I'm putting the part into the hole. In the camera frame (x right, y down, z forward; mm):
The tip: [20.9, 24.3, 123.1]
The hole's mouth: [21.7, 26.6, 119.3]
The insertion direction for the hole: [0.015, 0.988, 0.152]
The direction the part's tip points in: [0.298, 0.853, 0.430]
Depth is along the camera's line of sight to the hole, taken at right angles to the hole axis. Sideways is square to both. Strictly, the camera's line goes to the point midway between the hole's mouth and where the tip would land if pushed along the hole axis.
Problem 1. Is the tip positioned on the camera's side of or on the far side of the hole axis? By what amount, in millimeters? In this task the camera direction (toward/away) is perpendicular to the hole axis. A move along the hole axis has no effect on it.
Far side, 4.0 mm

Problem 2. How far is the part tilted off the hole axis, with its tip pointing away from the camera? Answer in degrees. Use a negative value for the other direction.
20

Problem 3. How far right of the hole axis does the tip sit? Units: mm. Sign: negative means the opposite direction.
-1.5

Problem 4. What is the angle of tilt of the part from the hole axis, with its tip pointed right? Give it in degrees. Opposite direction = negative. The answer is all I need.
13
